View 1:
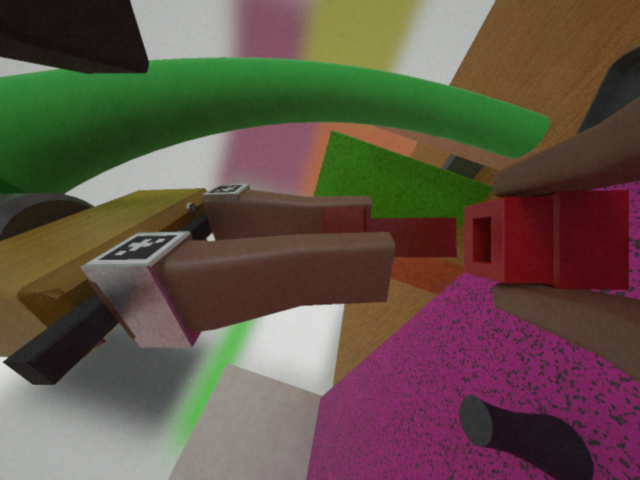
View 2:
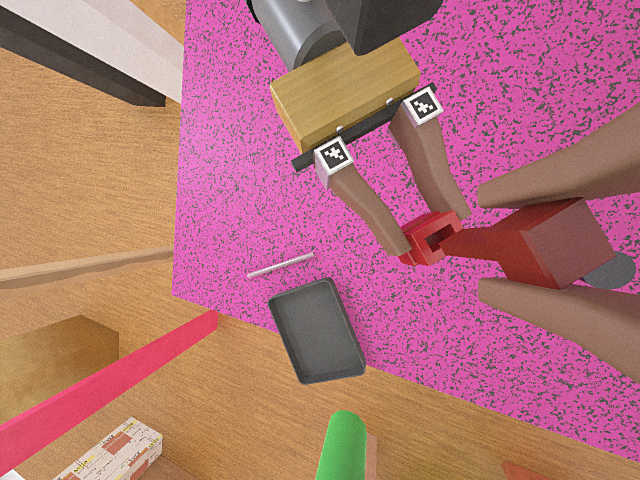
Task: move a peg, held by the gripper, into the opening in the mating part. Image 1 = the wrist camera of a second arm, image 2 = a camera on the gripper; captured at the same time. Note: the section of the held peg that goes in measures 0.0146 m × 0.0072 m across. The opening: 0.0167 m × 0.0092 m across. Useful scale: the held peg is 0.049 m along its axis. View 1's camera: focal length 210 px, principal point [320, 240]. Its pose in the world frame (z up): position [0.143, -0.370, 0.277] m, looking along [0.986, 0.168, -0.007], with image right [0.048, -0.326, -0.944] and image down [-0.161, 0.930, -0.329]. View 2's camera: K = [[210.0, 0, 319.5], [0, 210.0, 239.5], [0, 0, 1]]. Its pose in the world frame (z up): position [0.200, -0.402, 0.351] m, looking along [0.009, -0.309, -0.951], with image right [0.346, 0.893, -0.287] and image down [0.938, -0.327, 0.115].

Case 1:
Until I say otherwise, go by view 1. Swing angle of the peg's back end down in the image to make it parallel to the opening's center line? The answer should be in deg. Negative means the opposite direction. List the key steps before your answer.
Tip at [451, 237]
20 mm back along its center line: [398, 237]
If it were straight, that would be at [398, 237]
The difference has a component of 0.1 px up in the image
At about 2.58 px/mm, that's 0.1 / 2.58 = 0.0 mm
Its back end leans asin(0.0 / 20) = 0° that way
Answer: 0
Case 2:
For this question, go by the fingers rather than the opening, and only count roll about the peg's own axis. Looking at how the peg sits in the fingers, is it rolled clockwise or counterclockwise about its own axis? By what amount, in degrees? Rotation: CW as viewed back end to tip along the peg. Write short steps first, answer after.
Across its tip, its midline runs from [450, 218] to [451, 256]
Square in the fingers, that would run from [456, 220] to [445, 253]
So it's rolled about 31° counterclockwise
Answer: counterclockwise, 31°
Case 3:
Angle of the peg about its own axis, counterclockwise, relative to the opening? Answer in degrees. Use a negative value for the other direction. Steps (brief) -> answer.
Across its tip, its midline runs from [450, 218] to [451, 256]
Matched to the opening, that would run from [451, 218] to [450, 256]
So it's rolled about 1° counterclockwise
Answer: 1
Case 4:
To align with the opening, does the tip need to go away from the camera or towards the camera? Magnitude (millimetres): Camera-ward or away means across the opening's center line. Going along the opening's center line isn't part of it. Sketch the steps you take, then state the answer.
View 1: tip at [451, 237], opening at [480, 240]
View 2: tip at [453, 242], opening at [441, 238]
Let g be the gap along the axis, d the offset away from view 1's camera, and s the offset downward in view 1
s ≈ -0.8 mm
In view 1 it looks 9.1 mm out along the axis: 0.82 g + 0.57 d = 9.1
In view 2 it looks 2.1 mm across the axis (down is positive): 0.88 d - 0.47 s = 2.1
Solving: g = 9.7 mm, d = 2.0 mm
Answer: towards, 2.0 mm
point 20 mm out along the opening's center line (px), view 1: [425, 240]
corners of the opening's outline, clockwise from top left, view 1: [472, 218], [490, 216], [490, 263], [472, 261]
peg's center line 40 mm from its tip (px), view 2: [536, 243]
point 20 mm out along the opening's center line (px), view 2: [468, 237]
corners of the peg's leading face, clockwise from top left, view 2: [438, 243], [462, 228], [469, 240], [445, 255]
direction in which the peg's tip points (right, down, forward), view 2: [-0.02, 0.00, 1.00]
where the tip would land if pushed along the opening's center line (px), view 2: [442, 241]
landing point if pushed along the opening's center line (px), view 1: [477, 237]
